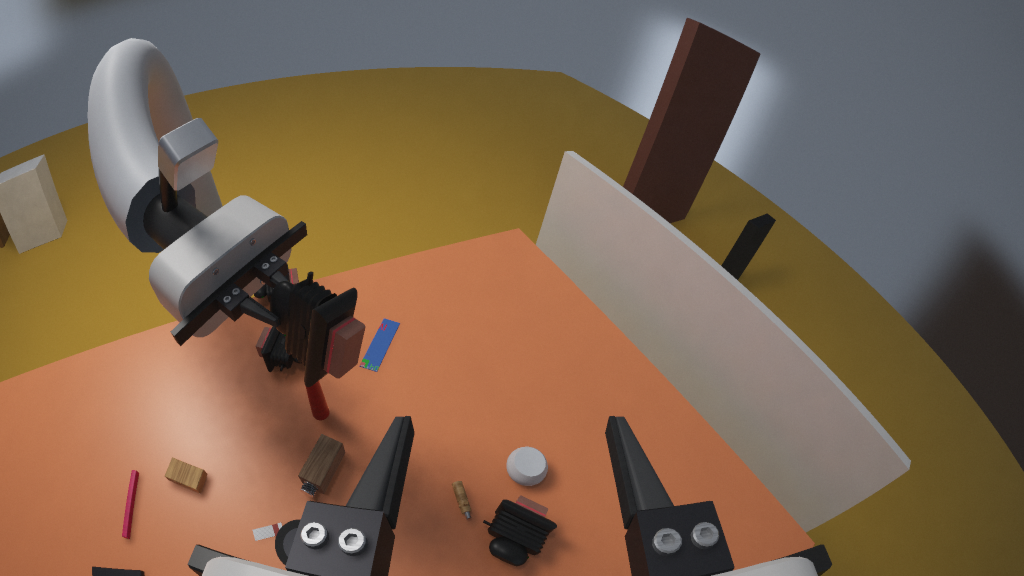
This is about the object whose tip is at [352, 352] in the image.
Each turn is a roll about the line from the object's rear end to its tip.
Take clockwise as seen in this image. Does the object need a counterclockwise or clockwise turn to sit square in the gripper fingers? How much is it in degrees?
counterclockwise, 21°
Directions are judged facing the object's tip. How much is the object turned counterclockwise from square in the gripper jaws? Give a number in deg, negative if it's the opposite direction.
-21
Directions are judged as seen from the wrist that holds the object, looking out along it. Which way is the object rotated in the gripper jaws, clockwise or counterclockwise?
counterclockwise
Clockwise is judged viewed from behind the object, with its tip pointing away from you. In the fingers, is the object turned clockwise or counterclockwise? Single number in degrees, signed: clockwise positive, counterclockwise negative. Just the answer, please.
-21
